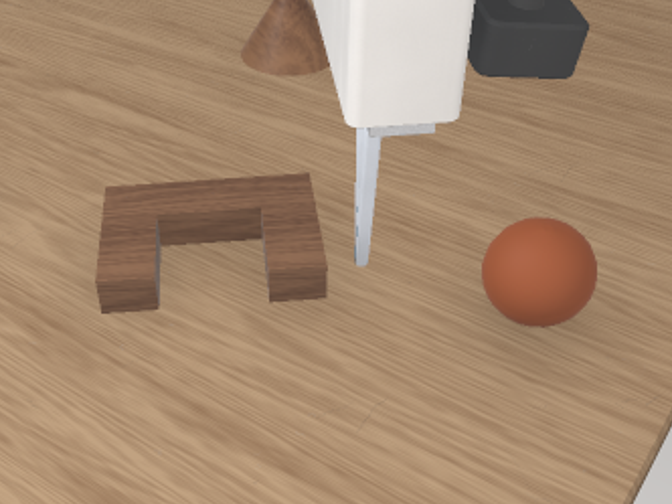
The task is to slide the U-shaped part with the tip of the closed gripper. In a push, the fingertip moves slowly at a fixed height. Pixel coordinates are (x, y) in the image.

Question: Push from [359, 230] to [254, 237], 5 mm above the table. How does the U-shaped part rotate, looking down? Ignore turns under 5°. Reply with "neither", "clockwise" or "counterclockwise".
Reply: neither
